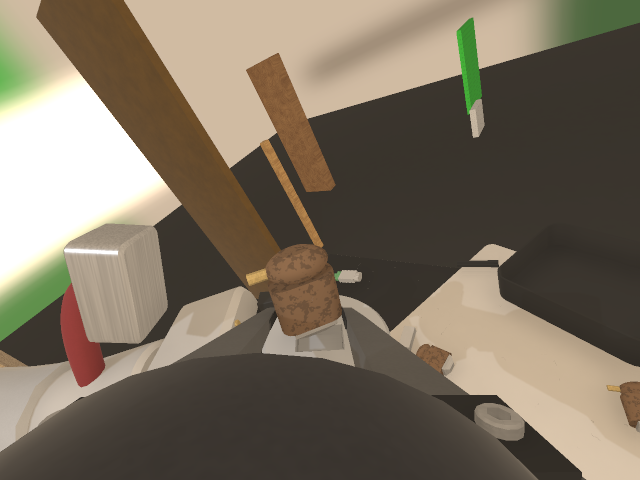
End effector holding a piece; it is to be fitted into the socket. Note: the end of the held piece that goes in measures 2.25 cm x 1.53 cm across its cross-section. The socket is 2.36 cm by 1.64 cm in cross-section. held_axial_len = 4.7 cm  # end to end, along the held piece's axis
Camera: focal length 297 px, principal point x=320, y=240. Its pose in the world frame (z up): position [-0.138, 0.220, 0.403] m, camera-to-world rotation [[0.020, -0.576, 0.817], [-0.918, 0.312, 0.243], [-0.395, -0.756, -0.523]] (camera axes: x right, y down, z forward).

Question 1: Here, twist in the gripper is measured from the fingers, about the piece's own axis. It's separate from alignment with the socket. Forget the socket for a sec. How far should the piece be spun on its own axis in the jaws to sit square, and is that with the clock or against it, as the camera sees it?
18 degrees with the clock
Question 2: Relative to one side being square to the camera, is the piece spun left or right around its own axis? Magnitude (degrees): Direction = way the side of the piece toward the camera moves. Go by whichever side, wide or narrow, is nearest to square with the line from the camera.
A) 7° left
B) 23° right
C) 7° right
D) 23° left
C
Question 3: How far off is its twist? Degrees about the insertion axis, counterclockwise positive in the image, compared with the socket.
+18
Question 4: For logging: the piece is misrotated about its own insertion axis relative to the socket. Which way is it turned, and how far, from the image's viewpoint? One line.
counterclockwise 18 degrees
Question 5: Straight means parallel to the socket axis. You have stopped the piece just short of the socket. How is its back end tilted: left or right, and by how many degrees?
Left, 8°
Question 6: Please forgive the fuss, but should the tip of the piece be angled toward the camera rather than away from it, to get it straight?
No
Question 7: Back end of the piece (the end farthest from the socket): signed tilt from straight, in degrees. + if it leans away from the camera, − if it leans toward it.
8°
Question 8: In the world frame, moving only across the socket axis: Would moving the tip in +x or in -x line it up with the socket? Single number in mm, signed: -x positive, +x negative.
3.7
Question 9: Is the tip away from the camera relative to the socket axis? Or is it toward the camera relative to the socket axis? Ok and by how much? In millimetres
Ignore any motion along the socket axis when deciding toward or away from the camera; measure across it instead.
Away, 4.0 mm
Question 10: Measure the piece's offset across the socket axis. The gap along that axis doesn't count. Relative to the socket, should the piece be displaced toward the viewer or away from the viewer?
Toward the viewer
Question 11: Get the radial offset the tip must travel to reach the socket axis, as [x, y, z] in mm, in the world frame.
[-3.7, -2.4, -0.5]
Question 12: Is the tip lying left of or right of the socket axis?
Left
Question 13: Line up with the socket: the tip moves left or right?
Right
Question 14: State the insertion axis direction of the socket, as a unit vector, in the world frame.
[-0.08, 0.33, -0.94]
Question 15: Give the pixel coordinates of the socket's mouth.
x=319, y=336
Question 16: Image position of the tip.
x=314, y=329
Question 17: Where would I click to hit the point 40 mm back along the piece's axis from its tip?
x=296, y=264
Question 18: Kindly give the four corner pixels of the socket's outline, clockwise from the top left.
x=297, y=326, x=340, y=323, x=343, y=348, x=296, y=351
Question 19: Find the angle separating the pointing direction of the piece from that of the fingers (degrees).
69°
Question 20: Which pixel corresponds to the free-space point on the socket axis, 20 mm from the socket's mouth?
x=316, y=308
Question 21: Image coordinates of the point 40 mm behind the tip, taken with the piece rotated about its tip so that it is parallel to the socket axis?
x=308, y=268
